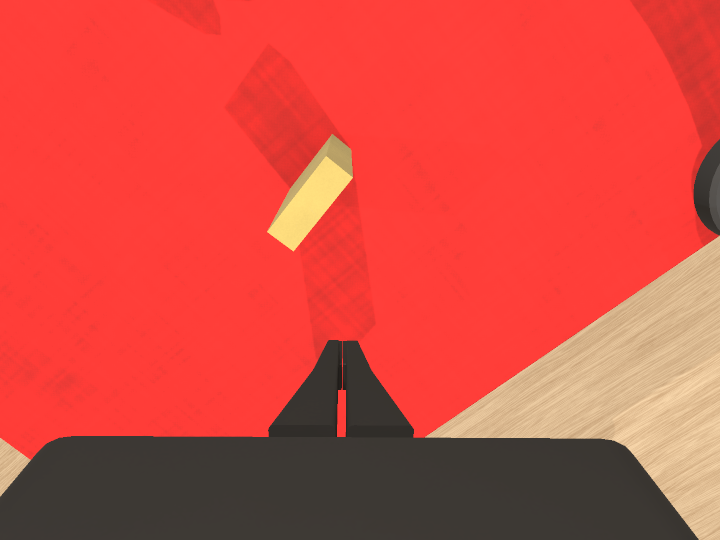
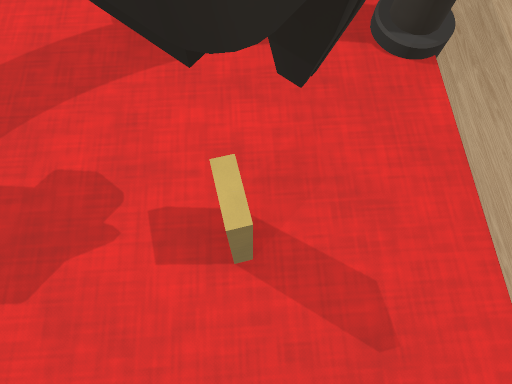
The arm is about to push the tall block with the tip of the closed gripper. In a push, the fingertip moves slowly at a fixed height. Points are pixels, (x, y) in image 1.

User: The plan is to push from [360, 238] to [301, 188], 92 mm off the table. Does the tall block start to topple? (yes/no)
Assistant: yes
